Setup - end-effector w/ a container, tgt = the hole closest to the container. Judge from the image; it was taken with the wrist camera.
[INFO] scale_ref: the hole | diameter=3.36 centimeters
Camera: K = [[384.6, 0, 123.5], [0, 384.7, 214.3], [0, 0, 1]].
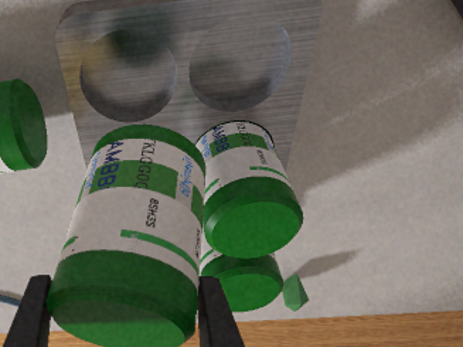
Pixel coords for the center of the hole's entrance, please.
[128, 79]
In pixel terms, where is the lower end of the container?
[148, 164]
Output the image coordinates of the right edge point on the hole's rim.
[177, 77]
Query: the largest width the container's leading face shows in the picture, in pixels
99
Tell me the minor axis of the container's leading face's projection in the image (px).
69
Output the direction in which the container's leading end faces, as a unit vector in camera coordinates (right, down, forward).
[0.17, -0.80, 0.58]
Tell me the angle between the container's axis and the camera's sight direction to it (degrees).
46
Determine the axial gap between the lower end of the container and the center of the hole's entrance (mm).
39.4
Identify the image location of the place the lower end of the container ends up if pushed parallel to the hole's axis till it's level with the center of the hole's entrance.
[144, 94]
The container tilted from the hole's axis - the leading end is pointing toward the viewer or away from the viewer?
Toward
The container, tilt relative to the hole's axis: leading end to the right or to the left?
Right
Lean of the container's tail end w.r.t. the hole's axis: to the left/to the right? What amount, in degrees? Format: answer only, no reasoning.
10° left
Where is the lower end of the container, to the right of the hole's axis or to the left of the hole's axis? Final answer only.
Right
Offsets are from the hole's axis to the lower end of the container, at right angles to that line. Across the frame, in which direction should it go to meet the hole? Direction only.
left
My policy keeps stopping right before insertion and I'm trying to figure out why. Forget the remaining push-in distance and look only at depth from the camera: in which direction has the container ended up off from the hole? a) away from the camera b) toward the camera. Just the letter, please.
a
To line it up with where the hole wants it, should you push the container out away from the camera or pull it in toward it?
Pull in
